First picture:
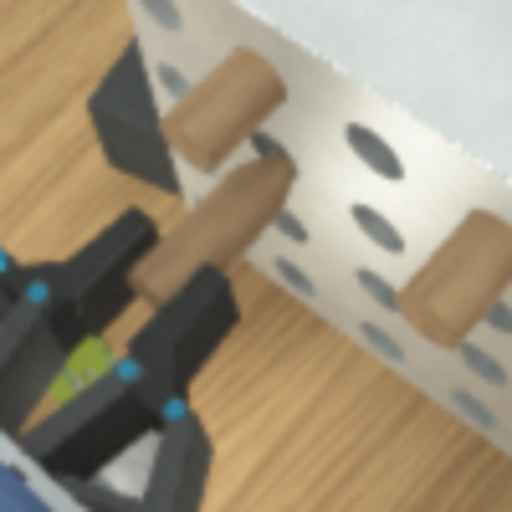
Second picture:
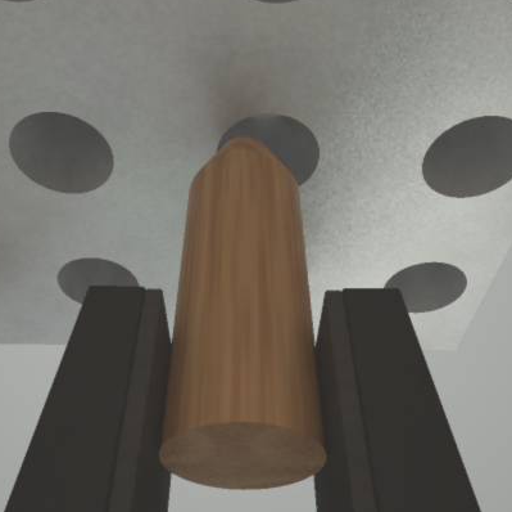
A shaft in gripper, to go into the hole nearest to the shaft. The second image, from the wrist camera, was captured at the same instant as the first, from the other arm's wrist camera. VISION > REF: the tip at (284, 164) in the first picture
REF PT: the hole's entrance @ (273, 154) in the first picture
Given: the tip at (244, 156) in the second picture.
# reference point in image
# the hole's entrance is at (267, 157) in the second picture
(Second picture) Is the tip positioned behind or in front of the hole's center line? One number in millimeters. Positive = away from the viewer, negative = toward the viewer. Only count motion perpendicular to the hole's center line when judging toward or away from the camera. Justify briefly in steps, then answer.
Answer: The second picture: tip at (244, 156), hole at (267, 157)
The first picture: tip at (284, 164), hole at (273, 154)
Let g be the gap along the axis, d the offset away from the second picture's camera, and s the offset to the right in the second picture
s ≈ -3.9 mm
In the second picture it looks -0.4 mm out along the axis: 0.62 g + 0.79 d + 0.03 s = -0.4
In the first picture it looks -0.4 mm out along the axis: 0.94 g - 0.31 d + 0.17 s = -0.4
Solving: g = 0.1 mm, d = -0.5 mm
=> -0.5
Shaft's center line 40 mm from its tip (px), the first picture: (177, 272)
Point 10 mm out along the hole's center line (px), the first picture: (247, 180)
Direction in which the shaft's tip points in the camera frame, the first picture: [0.62, -0.68, 0.39]
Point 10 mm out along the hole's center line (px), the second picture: (269, 197)
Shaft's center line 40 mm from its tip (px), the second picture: (243, 373)
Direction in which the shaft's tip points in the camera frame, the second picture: [0.02, -0.70, 0.72]
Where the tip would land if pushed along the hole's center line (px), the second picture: (244, 155)
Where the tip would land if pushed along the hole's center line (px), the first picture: (285, 163)
